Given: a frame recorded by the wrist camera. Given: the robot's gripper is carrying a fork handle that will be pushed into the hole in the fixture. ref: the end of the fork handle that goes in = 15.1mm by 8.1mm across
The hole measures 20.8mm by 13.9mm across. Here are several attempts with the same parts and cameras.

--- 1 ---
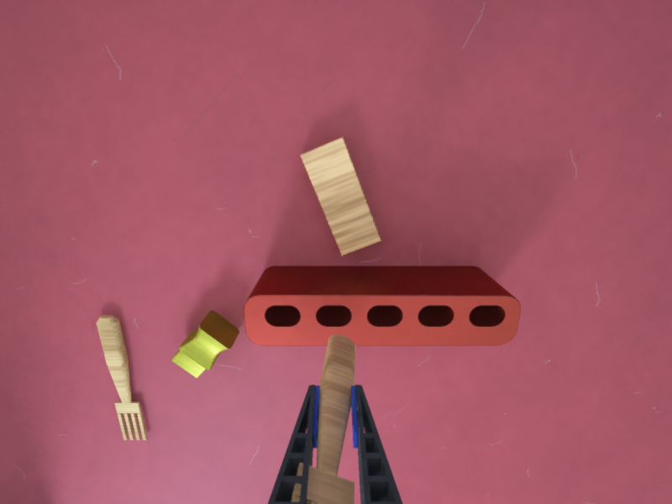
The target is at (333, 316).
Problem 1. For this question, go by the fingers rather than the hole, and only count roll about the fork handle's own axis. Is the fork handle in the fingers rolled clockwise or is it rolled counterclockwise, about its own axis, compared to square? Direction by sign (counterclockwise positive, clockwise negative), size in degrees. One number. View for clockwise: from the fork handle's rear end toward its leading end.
-21
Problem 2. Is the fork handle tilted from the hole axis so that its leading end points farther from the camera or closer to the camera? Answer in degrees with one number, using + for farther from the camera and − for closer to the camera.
0
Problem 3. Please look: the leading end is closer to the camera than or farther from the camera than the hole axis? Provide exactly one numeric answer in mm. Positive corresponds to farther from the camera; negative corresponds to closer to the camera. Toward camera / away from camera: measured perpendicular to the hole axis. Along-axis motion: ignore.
+6.5
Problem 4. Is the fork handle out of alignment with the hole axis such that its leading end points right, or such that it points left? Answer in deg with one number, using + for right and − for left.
+5
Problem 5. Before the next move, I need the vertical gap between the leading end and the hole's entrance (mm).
14.4

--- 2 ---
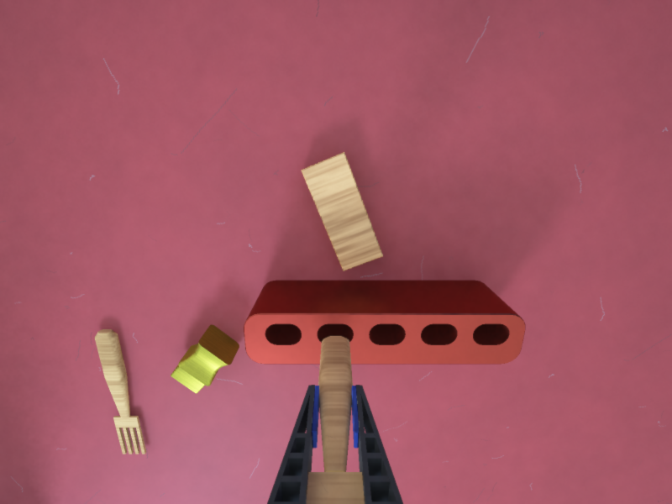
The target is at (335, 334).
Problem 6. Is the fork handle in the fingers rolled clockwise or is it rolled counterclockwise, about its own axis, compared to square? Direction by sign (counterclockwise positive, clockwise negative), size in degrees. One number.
0
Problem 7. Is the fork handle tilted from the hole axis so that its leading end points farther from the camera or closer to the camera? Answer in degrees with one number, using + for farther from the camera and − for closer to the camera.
0
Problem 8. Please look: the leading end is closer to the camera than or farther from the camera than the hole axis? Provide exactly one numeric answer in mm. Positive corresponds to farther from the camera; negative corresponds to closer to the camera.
-2.0
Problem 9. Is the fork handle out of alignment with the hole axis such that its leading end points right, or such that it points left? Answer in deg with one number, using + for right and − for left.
0
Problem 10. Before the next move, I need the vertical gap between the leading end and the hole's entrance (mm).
8.4

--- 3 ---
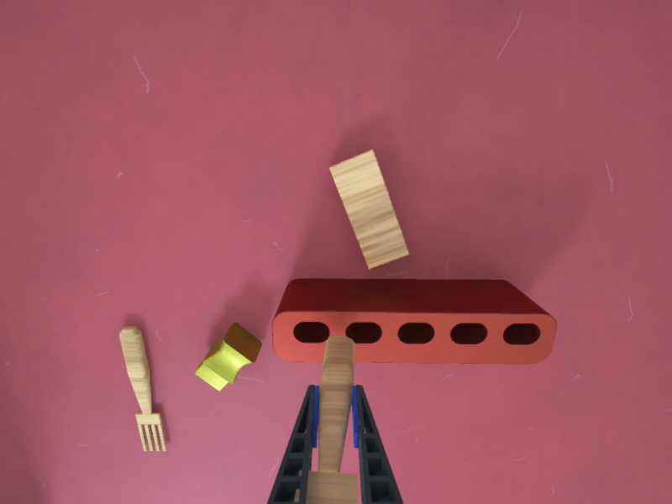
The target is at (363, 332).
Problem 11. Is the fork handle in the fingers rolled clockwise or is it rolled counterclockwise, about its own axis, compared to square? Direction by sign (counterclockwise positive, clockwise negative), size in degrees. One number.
0
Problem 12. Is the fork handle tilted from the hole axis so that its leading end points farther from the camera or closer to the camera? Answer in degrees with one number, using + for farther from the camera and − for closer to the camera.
0
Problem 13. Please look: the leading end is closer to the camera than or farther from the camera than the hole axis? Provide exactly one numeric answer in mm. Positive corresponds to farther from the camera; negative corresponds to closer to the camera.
-1.2
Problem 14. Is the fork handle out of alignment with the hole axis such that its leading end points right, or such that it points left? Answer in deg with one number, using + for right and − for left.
+3
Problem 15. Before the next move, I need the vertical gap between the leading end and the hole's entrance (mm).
7.9
